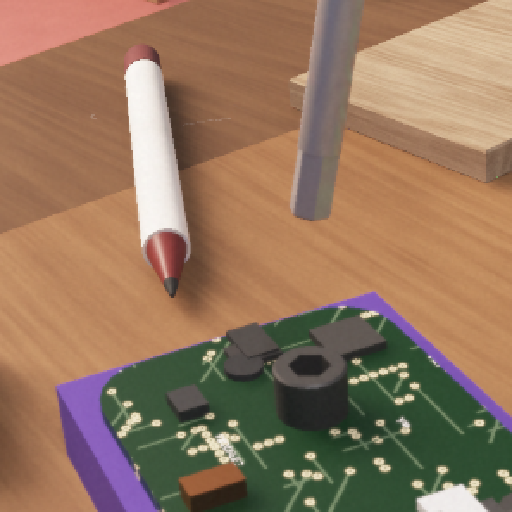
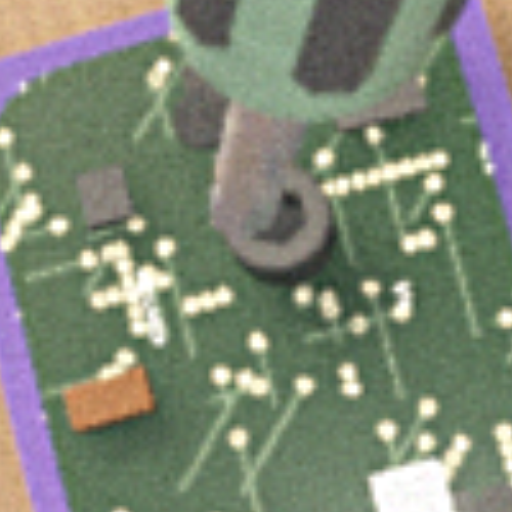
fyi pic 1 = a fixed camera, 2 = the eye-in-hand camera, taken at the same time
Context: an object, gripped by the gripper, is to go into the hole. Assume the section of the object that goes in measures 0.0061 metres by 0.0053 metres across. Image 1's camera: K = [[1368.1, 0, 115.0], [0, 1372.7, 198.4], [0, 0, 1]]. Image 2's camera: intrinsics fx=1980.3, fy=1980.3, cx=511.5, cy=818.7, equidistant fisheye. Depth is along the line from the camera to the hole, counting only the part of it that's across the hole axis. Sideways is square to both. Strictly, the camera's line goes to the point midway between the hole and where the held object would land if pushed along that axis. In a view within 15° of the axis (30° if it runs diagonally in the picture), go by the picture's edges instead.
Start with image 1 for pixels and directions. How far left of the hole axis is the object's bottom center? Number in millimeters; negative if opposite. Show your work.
Bottom at [309, 214], hole at [309, 365]
Gap along the axis ≈ 30.7 mm
Pushed straight in, it lands at [320, 392]
Its miss has a component of 9.6 px right
Scale that way ≈ 6.49 px/mm
Offset = 9.6 / 6.49 = 1.5 mm
Answer: -1.5

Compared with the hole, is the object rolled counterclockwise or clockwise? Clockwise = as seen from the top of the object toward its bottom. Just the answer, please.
clockwise

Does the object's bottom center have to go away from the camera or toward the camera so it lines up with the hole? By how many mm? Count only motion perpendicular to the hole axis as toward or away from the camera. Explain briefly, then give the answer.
Image 1: bottom at [309, 214], hole at [309, 365]
Image 2: bottom at [241, 211], hole at [275, 216]
Let g be the gap along the axis, d the offset away from image 1's camera, and s the offset to the right in image 1
s ≈ 1.5 mm
In image 1 it looks 21.3 mm out along the axis: 0.83 g + 0.56 d = 21.3
In image 2 it looks 1.6 mm out along the axis: 0.27 g + 0.82 d - 0.51 s = 1.6
Solving: g = 30.5 mm, d = -7.2 mm
Answer: away, 7.2 mm

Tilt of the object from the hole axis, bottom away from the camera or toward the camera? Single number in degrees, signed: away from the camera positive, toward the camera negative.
-5
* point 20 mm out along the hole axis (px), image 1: [301, 254]
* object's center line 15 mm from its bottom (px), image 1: [324, 115]
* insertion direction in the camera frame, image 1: [0.12, 0.89, 0.44]
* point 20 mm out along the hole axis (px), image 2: [253, 163]
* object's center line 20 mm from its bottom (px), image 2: [262, 135]
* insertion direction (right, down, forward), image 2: [-0.01, -0.05, 1.00]
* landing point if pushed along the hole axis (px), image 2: [277, 285]
